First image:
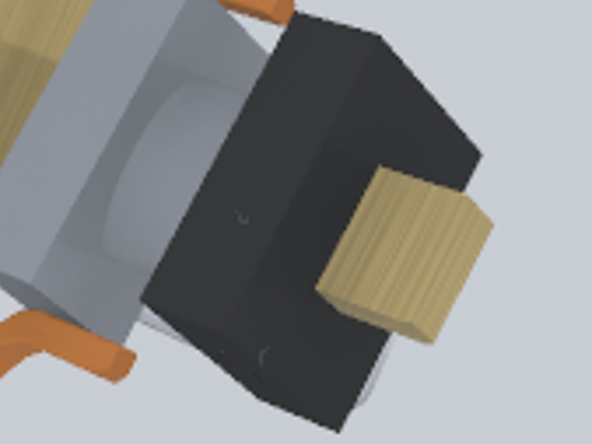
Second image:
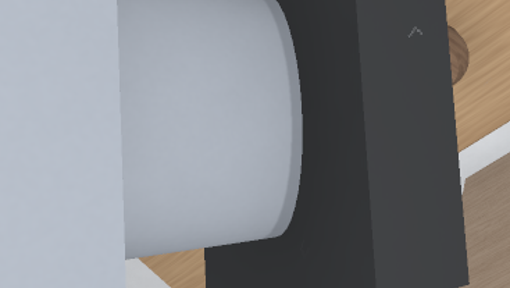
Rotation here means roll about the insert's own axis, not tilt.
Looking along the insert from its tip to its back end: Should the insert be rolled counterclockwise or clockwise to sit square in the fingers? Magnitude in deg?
7 deg counterclockwise
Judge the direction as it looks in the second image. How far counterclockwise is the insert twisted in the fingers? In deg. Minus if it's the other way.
+7
